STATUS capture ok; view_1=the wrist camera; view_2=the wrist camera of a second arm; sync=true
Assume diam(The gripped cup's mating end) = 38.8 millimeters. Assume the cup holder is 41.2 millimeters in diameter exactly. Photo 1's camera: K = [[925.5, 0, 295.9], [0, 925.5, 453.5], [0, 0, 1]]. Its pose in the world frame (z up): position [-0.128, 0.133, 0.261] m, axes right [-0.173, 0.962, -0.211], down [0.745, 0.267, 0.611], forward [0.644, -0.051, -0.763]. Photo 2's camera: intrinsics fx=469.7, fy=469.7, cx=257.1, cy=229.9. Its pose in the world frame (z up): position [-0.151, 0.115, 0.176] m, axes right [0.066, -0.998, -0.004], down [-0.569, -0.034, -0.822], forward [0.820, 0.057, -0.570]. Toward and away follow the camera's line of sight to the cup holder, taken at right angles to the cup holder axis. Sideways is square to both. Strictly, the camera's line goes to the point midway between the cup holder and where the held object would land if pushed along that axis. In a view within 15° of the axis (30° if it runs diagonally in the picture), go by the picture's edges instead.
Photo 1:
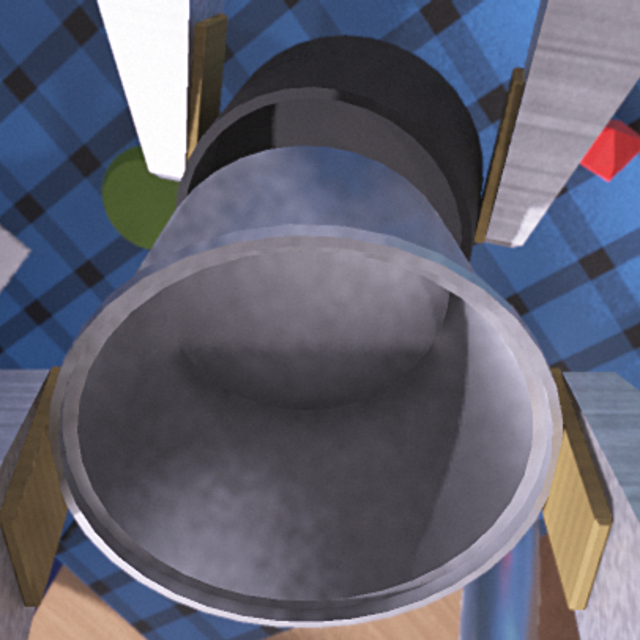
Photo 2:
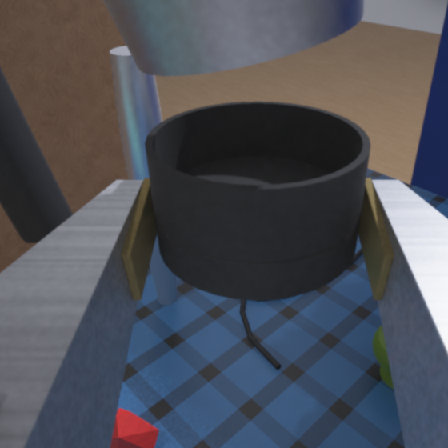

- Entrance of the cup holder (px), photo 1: [319, 241]
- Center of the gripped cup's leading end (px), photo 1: [305, 292]
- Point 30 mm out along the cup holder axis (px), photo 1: [270, 353]
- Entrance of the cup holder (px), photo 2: [257, 136]
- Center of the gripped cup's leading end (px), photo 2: [247, 36]
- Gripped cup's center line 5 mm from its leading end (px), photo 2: [241, 4]
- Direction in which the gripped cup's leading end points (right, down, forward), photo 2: [0.21, 0.81, 0.55]
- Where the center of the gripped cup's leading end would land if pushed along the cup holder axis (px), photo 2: [248, 142]
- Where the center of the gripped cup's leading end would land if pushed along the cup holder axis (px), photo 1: [333, 225]

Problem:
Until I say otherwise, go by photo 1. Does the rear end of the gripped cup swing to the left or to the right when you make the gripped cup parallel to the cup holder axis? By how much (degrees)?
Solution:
12° left

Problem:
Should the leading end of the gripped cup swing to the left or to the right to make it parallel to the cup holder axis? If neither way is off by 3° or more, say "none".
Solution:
Right

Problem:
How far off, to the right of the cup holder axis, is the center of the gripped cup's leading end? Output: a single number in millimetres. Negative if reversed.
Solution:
1

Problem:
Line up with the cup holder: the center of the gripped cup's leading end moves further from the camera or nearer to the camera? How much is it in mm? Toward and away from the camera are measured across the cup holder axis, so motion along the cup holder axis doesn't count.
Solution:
3 mm further

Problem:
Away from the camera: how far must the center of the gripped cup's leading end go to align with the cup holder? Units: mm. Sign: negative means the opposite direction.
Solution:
3

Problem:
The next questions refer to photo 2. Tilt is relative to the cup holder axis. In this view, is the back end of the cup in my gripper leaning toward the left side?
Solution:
Yes

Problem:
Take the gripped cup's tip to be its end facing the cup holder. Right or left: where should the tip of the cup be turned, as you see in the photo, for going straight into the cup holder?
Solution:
left
